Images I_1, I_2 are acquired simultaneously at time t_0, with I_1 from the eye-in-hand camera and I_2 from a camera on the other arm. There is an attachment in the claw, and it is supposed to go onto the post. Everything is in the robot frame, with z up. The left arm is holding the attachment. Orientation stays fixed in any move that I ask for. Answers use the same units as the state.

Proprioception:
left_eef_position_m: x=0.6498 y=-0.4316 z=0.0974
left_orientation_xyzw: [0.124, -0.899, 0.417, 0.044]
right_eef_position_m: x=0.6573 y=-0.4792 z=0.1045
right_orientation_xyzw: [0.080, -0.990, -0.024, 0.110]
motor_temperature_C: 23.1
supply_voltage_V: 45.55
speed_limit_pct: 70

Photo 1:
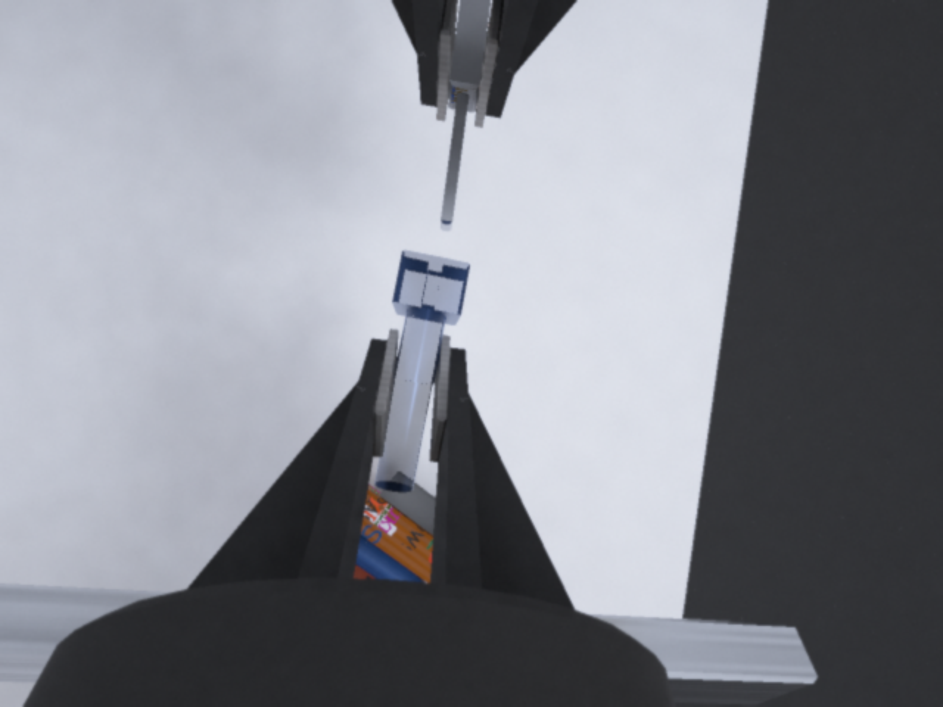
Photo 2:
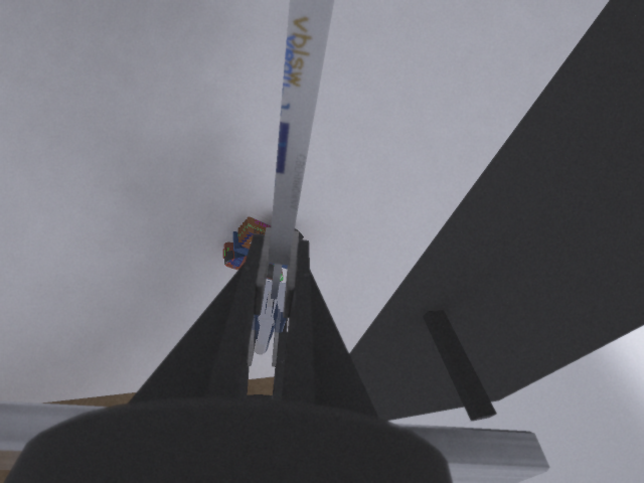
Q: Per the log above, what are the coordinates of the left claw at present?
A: x=0.6498 y=-0.4316 z=0.0974
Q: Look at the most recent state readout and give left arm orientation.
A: [0.124, -0.899, 0.417, 0.044]
